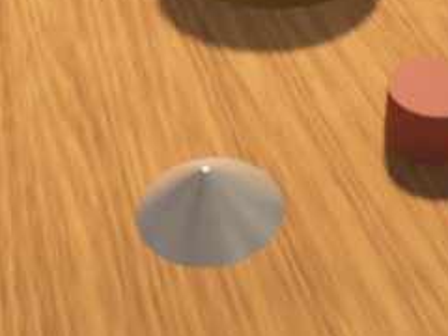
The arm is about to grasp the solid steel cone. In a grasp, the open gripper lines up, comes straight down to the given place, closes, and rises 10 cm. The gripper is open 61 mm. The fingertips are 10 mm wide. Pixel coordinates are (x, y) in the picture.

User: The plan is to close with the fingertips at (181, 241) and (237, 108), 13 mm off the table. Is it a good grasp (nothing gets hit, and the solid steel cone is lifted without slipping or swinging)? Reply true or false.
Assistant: false
